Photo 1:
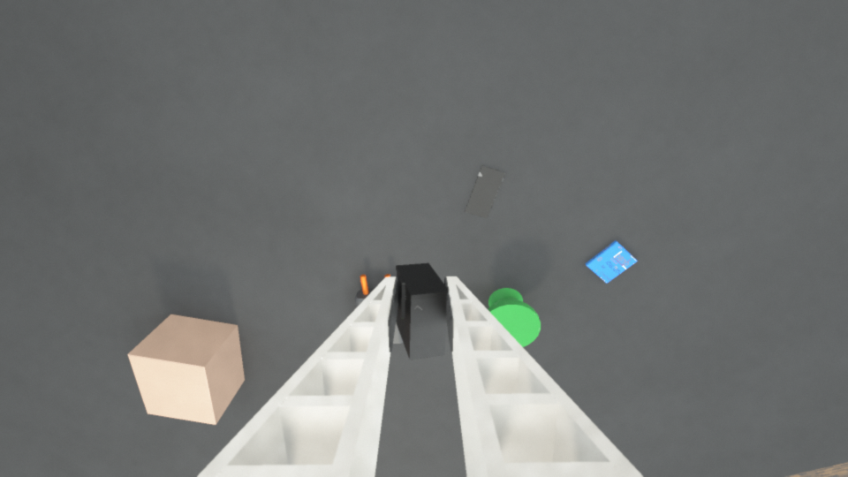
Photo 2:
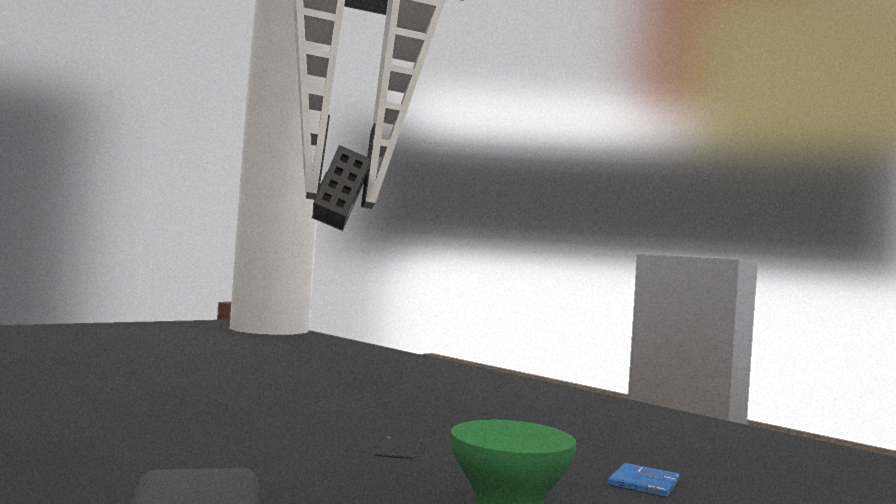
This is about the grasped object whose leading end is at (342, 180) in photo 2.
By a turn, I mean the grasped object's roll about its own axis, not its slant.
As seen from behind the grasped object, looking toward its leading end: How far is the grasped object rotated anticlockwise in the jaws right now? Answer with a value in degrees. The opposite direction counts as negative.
15.2

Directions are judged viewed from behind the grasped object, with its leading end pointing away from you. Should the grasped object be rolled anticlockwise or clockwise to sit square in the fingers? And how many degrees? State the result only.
15.2° clockwise

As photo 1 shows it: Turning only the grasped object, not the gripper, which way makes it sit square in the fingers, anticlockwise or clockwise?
Clockwise

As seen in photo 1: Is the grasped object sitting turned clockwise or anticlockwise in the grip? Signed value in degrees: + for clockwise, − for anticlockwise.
-15.2
